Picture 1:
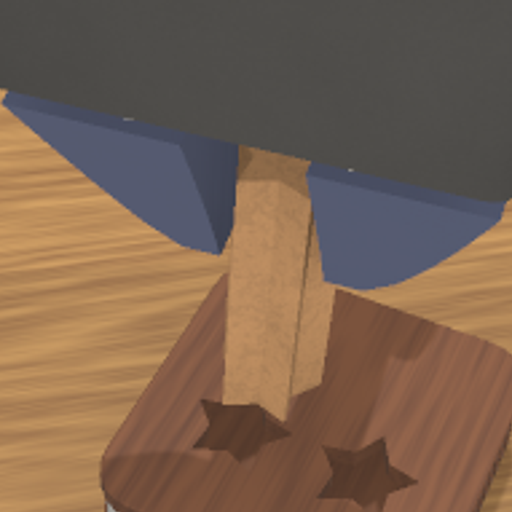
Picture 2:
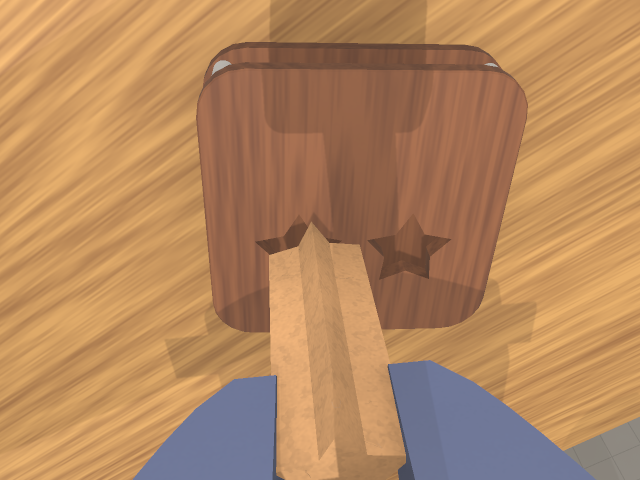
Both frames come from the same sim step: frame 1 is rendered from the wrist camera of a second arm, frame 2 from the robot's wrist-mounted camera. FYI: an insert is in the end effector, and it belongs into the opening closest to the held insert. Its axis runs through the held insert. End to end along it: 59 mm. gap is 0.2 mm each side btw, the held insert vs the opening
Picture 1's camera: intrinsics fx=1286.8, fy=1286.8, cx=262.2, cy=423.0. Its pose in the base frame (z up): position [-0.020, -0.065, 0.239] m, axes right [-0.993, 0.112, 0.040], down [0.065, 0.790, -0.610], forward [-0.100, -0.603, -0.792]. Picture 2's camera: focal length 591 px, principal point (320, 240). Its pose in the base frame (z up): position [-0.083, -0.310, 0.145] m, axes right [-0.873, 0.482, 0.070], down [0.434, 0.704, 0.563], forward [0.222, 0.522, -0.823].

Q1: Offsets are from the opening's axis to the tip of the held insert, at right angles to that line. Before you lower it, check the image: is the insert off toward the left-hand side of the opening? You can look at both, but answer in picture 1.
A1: No
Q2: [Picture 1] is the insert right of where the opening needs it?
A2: yes
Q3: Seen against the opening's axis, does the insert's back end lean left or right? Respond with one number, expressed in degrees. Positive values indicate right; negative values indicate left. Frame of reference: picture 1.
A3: 1
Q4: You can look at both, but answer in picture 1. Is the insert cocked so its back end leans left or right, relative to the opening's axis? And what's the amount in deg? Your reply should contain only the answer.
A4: Right, 1 deg
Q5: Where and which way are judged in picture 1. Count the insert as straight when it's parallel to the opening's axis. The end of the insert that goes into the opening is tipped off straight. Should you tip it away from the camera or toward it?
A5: away
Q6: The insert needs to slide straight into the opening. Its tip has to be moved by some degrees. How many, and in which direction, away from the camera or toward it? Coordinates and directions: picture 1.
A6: 2 degrees, away from the camera.
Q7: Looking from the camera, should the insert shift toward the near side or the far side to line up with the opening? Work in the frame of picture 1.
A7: Near side
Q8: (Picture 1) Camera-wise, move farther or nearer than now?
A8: Nearer
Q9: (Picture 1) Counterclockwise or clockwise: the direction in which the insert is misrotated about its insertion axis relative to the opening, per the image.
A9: counterclockwise
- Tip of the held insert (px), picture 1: (266, 382)
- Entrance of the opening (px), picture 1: (239, 428)
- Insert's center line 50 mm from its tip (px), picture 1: (285, 199)
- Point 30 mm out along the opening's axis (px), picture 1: (243, 335)
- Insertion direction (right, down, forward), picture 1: [-0.04, 0.61, 0.79]
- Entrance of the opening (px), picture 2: (298, 252)
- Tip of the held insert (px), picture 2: (315, 262)
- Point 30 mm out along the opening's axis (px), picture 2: (304, 332)
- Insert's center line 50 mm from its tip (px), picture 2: (338, 430)
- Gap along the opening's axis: 11.5 mm
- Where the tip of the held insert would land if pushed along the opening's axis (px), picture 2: (312, 235)
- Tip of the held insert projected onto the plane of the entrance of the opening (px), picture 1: (264, 416)
